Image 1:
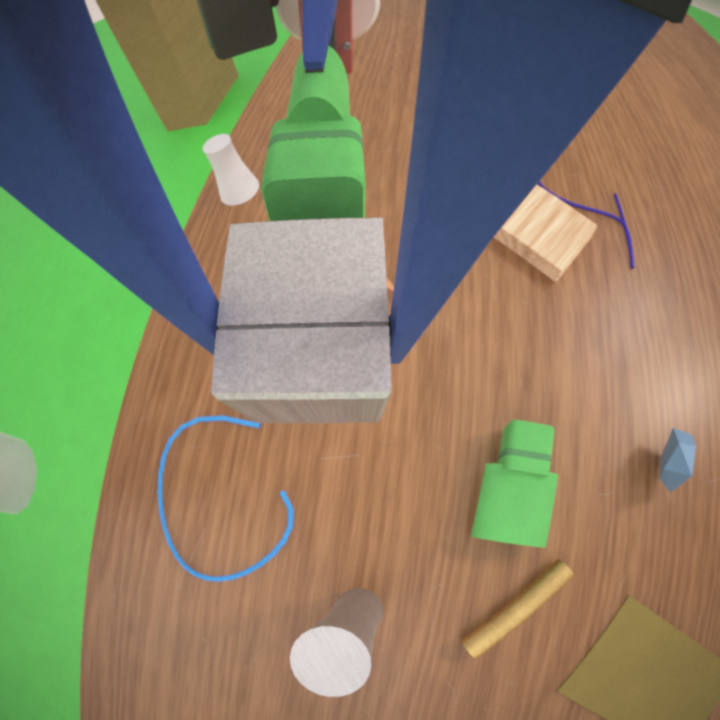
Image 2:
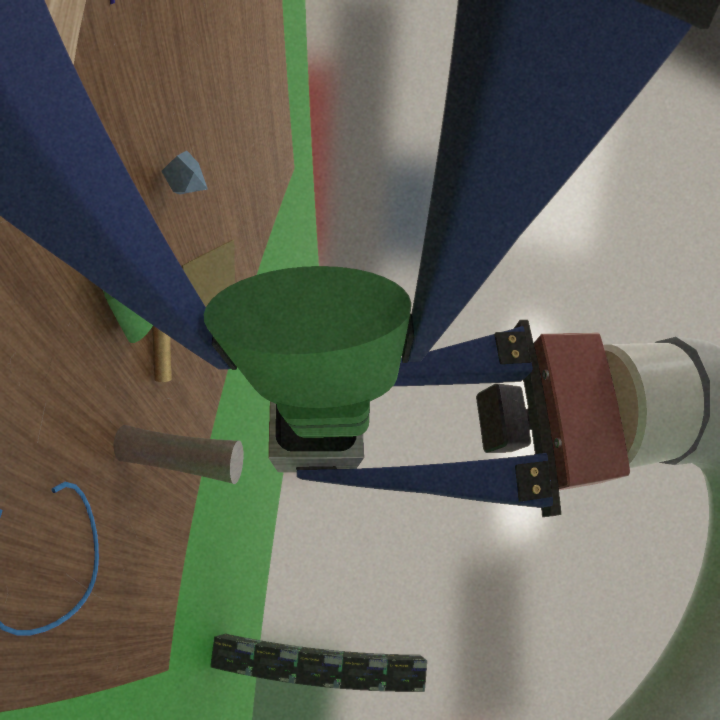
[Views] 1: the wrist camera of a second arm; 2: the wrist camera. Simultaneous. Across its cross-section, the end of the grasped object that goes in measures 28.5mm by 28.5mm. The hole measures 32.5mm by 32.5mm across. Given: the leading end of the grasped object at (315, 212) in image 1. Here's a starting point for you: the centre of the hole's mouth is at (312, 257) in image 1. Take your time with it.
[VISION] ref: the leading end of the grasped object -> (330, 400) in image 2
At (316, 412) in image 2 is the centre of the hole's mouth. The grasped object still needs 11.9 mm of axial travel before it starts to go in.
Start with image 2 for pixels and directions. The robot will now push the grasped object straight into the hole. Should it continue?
Not yet. Tilt the grasped object's back end 7° right, pivoting on its tip. Move the grasped object 5.3 mm left and 1.5 mm toward the camera. Then push it straight in.

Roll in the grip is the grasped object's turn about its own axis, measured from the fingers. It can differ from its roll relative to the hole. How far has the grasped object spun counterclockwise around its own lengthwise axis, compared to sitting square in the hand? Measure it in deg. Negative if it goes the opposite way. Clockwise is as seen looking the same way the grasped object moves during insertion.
0
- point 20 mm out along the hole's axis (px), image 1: (314, 203)
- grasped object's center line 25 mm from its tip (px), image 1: (317, 159)
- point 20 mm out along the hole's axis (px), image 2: (316, 396)
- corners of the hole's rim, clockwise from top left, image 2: (277, 374), (354, 374), (357, 451), (275, 451)
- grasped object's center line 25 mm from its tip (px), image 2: (324, 378)
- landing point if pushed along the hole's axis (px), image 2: (329, 409)
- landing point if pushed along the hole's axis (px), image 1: (314, 247)
